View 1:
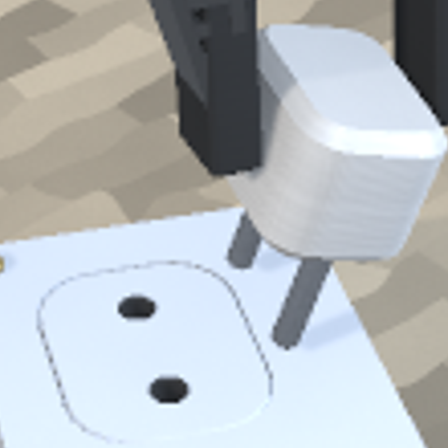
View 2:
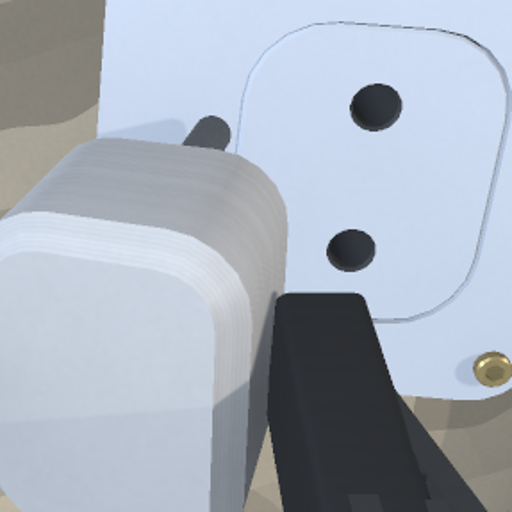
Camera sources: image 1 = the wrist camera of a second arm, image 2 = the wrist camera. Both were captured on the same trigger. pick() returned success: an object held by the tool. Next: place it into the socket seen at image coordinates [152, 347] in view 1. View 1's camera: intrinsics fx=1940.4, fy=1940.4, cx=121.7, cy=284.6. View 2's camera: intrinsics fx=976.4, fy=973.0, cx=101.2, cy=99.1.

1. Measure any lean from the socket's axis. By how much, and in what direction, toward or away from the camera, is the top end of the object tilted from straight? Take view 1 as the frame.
5° away from the camera
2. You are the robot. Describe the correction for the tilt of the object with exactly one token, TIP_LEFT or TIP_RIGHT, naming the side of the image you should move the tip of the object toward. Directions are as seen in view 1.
TIP_RIGHT
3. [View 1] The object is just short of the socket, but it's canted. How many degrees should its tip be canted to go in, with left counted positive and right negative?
-15°
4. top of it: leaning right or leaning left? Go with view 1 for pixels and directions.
right
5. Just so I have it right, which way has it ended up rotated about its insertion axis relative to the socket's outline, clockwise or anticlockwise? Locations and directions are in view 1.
Anticlockwise
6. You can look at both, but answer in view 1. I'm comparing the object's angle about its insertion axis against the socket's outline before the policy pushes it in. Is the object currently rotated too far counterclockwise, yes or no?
Yes.
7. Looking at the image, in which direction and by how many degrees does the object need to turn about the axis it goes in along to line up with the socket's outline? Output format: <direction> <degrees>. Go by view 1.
clockwise 4
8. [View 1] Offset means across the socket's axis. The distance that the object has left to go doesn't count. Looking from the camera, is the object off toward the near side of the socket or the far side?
Far side
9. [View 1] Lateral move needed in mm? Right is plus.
-16 mm
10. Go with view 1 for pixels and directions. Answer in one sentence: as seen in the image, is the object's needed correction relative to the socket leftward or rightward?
Its needed correction is leftward.
